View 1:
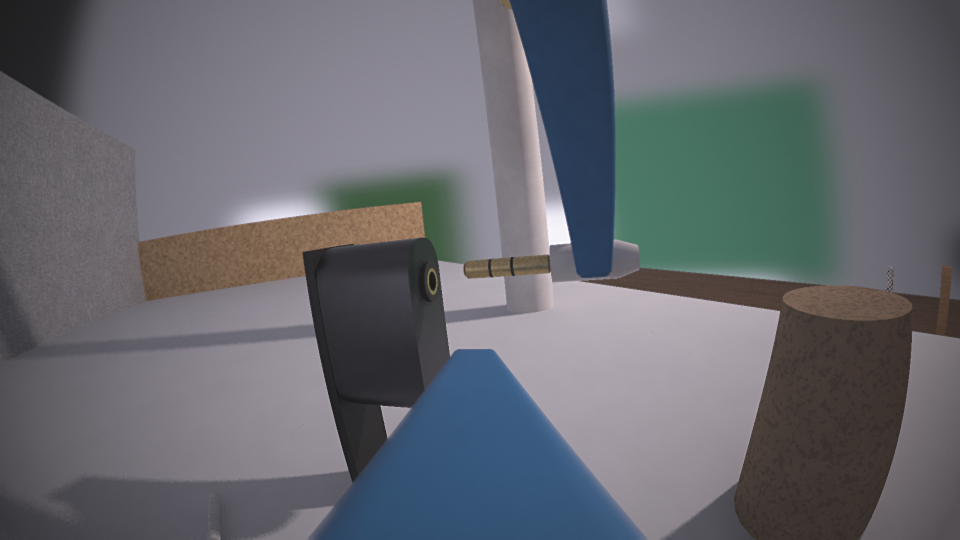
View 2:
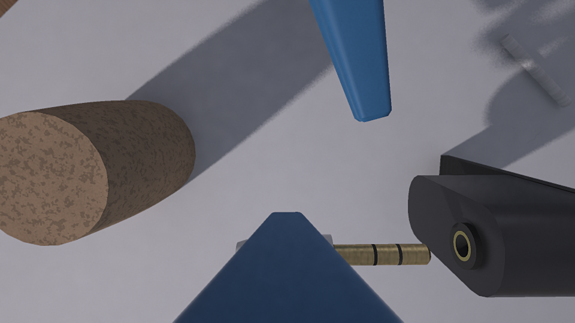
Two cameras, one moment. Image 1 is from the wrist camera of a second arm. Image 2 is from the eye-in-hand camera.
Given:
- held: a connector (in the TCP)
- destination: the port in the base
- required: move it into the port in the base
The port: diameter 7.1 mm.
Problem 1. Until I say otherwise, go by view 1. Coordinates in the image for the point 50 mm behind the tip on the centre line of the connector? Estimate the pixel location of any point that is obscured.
(611, 259)

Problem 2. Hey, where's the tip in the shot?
(465, 269)

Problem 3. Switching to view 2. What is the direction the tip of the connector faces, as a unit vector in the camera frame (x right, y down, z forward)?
[1.00, -0.01, 0.00]

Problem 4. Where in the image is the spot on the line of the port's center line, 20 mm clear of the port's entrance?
(399, 246)

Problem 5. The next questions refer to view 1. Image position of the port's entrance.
(432, 281)

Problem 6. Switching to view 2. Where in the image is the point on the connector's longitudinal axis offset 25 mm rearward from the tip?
(347, 254)

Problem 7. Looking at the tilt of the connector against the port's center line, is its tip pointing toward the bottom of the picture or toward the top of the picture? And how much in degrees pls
0°

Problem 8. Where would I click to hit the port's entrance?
(461, 245)

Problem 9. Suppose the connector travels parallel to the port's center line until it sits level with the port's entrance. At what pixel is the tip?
(467, 253)

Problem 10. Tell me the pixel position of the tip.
(427, 254)

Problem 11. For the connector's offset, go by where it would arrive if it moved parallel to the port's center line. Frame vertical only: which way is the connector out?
Toward the bottom

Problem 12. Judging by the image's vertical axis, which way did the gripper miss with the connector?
Down

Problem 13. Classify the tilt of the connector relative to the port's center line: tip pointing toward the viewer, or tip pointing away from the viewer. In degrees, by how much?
0°

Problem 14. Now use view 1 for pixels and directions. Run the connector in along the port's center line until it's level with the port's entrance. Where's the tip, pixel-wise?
(432, 272)

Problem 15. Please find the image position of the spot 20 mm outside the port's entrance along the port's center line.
(486, 277)

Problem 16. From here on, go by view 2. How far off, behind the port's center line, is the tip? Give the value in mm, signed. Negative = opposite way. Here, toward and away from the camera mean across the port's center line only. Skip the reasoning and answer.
-2.3

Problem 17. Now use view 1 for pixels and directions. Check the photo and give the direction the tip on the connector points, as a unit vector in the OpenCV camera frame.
[-0.96, 0.07, 0.27]
